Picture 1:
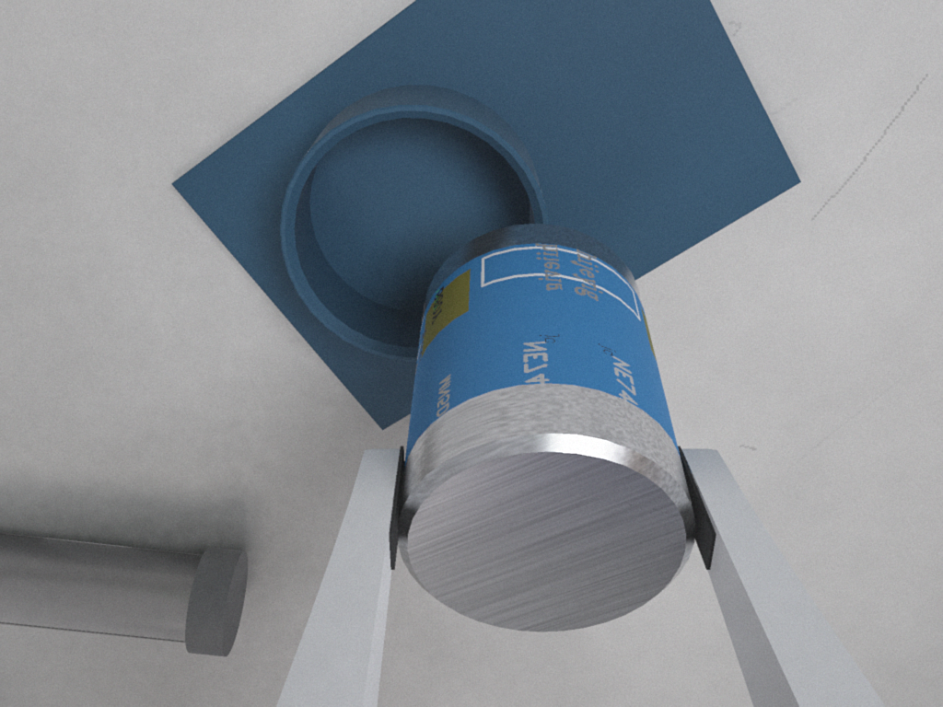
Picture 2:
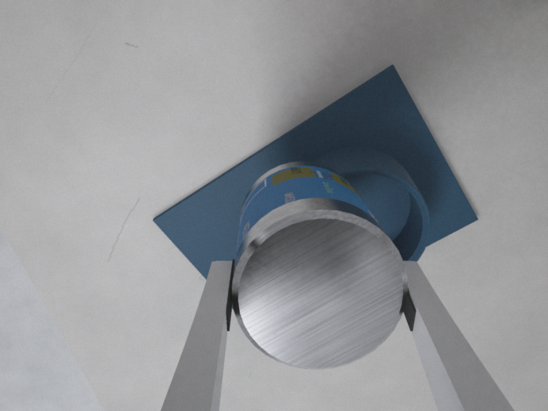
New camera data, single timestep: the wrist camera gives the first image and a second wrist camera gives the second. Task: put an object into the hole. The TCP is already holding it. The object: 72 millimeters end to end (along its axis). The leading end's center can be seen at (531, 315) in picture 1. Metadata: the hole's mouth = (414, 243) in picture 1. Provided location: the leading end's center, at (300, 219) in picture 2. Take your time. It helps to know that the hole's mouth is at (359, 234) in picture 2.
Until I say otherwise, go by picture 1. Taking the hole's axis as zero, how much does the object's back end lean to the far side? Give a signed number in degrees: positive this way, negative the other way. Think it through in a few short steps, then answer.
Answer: If it were straight, the object would be seen about 25° from end-on
It's seen about 35° from end-on
Its back end leans 35 - 25 = 10° to the far side, so its leading end points to the near side
So: 10

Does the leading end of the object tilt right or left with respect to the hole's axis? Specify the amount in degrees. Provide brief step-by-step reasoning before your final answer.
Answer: Leading end at (531, 315)
50 mm back along its center line: (540, 460)
If it were straight, that would be at (549, 423)
The difference has a component of 7.4 px left
At about 5.14 px/mm, that's 7.4 / 5.14 = 1.4 mm
Its back end leans asin(1.4 / 50) = 2° that way, so its leading end points right
So: 2 degrees right

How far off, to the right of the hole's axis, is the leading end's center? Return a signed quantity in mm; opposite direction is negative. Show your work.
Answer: Leading end at (531, 315), hole at (414, 243)
Gap along the axis ≈ 11.7 mm
Pushed straight in, it lands at (528, 296)
Its miss has a component of 112.7 px right
Scale that way ≈ 3.95 px/mm
Offset = 112.7 / 3.95 = 28.5 mm
So: 28.5

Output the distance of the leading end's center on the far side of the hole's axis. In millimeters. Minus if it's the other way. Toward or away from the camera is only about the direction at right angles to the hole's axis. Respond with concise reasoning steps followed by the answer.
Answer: Picture 1: leading end at (531, 315), hole at (414, 243)
Picture 2: leading end at (300, 219), hole at (359, 234)
Let g be the gap along the axis, d the offset away from picture 1's camera, and s the offset to the right in picture 1
s ≈ 28.6 mm
In picture 1 it looks 12.3 mm out along the axis: 0.34 g + 0.92 d - 0.19 s = 12.3
In picture 2 it looks -13.4 mm out along the axis: 0.53 g - 0.8 d - 0.27 s = -13.4
Solving: g = 11.8 mm, d = 14.9 mm
So: 14.9
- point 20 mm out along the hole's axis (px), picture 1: (409, 272)
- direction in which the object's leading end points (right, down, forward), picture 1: [0.03, -0.61, 0.79]
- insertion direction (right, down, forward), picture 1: [0.00, -0.46, 0.89]
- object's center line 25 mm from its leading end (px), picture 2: (305, 239)
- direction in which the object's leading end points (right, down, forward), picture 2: [-0.03, -0.29, 0.96]
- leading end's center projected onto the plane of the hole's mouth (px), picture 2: (299, 207)
